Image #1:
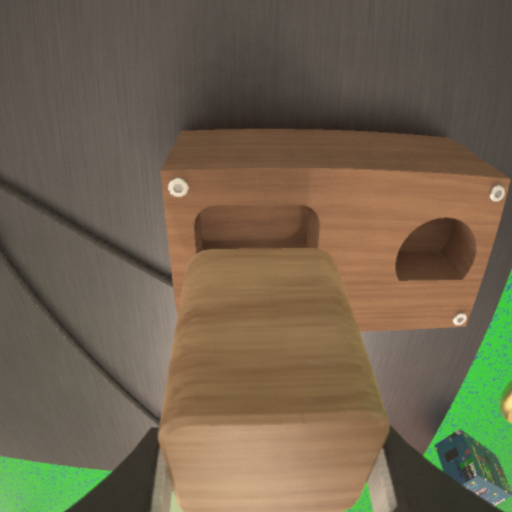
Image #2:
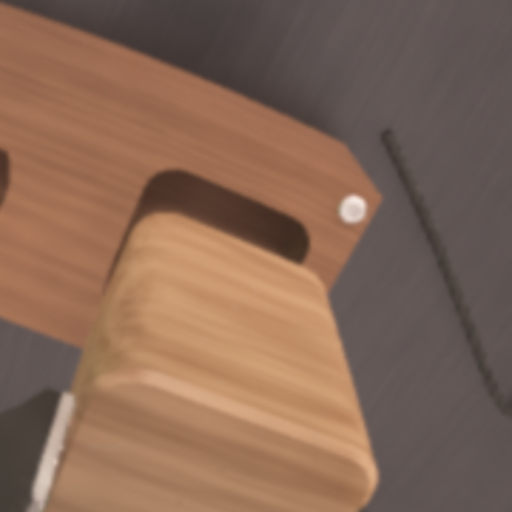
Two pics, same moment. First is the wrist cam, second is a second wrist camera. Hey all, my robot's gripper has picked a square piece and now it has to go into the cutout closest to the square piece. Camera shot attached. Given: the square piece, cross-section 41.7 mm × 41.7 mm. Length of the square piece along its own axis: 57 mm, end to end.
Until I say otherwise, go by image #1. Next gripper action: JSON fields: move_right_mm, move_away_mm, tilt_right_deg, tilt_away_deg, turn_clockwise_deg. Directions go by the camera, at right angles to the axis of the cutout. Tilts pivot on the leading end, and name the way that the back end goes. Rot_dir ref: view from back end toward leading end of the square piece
{"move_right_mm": 0.1, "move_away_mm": 0.3, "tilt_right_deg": 0, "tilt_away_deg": 0, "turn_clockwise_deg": 0}
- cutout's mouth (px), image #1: (257, 260)
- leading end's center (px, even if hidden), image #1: (260, 308)
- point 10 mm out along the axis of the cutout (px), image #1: (258, 276)
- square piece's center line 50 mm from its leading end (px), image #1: (271, 454)
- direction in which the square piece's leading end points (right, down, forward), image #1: [0.00, -0.55, 0.83]
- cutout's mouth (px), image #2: (204, 269)
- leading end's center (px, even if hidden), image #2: (201, 325)
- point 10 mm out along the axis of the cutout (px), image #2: (203, 287)
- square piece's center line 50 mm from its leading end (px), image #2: (193, 492)
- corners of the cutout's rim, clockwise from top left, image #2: (156, 158), (321, 229), (245, 366), (93, 308)
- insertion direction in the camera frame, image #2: [0.02, -0.54, 0.84]
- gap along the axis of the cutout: 28 mm
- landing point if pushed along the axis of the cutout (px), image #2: (203, 270)
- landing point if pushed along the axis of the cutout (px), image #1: (256, 259)
